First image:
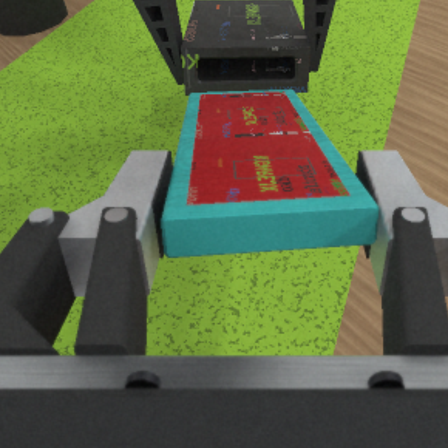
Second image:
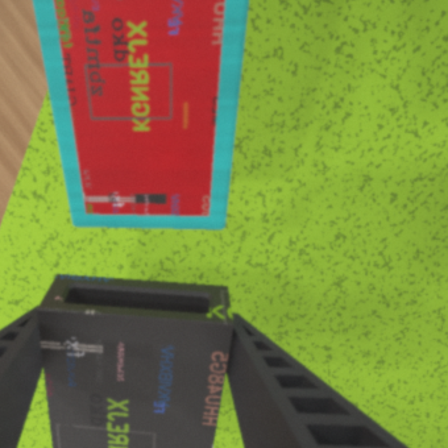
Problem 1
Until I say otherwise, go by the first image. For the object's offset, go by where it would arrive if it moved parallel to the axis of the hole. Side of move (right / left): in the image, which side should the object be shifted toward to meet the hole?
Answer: Right

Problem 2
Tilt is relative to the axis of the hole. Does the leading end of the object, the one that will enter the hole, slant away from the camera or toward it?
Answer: away

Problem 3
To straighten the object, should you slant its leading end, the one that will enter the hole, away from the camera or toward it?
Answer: toward

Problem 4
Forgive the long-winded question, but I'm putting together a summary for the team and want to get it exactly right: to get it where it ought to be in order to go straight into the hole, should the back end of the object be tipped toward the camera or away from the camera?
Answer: Away

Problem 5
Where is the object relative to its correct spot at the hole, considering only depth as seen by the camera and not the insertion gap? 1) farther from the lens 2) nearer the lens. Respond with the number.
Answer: 1

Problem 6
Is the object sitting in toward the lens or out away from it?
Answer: out

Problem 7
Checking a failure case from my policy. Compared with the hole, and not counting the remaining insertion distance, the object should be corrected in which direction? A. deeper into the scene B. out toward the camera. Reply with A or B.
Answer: B

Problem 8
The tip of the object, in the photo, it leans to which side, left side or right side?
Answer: left
